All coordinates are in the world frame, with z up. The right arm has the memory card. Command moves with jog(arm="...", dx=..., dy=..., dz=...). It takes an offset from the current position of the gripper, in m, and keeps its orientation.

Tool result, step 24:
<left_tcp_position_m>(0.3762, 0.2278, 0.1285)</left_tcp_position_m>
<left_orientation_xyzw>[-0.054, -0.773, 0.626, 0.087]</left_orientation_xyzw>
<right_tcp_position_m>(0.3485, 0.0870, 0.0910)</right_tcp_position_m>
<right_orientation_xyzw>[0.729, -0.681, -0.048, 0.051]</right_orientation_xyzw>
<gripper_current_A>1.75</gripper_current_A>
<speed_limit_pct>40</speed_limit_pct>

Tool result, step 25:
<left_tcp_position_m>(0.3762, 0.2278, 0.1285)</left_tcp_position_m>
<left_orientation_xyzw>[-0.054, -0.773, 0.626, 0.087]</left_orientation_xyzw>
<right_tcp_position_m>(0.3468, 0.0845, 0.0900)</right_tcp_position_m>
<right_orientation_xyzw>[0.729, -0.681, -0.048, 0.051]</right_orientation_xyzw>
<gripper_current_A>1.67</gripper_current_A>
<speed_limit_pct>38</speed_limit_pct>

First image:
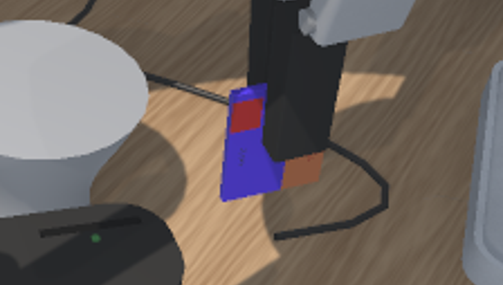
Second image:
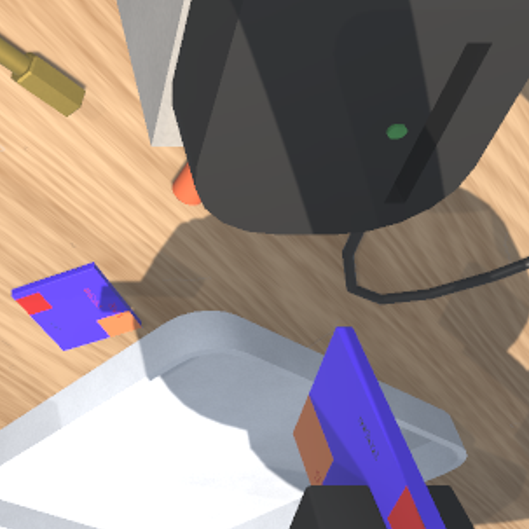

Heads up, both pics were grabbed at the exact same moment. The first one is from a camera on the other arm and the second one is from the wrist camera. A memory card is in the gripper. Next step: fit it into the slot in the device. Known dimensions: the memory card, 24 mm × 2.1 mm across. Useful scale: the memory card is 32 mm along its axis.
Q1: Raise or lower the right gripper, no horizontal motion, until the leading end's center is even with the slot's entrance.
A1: jog(arm="right", dx=0.0000, dy=0.0000, dz=-0.0060)
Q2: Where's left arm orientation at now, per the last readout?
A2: [-0.054, -0.773, 0.626, 0.087]
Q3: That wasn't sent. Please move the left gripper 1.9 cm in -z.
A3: jog(arm="left", dx=0.0000, dy=0.0000, dz=-0.0190)
